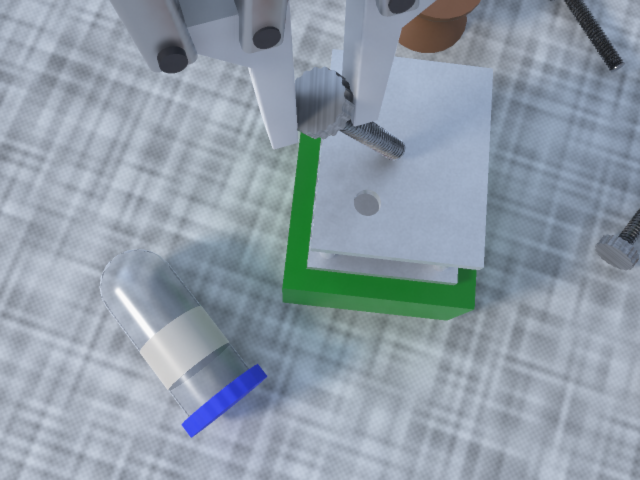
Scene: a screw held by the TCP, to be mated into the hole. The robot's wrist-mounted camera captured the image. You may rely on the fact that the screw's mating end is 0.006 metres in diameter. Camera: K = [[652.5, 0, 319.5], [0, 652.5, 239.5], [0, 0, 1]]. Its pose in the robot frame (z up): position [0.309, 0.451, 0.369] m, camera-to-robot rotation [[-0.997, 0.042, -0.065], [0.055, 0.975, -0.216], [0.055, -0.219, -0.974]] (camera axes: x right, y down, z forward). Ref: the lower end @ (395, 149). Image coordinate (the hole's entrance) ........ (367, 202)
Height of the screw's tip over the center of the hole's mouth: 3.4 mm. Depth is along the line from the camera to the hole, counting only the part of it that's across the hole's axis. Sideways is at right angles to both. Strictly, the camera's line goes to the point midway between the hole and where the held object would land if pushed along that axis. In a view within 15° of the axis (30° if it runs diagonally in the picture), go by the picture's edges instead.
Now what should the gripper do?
Tilt the screw's top 28 deg right and 19 deg to the far side, pivoting on its lower end. Move the screw 0.8 mm left and 15.3 mm to the near side. Then guide it straight in.
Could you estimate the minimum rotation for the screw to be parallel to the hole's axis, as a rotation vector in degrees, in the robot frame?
[2, -33, 0]
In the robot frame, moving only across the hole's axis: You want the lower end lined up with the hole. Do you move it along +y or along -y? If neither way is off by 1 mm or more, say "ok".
+y
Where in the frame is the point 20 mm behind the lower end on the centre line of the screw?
(361, 129)
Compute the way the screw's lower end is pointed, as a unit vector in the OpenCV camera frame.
[0.50, 0.13, 0.86]
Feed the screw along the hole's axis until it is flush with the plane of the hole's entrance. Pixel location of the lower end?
(393, 154)
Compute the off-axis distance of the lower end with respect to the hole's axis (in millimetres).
15.3 mm
